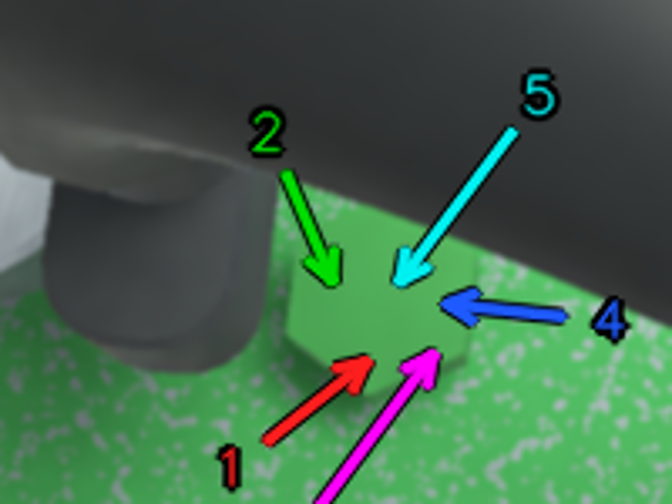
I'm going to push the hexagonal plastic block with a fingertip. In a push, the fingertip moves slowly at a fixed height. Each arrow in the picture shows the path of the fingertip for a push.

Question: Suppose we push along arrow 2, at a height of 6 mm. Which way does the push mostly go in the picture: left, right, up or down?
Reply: down

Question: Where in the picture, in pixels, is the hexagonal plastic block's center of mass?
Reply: (385, 299)

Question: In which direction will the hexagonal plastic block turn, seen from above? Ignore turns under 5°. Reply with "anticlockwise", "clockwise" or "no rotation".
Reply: anticlockwise
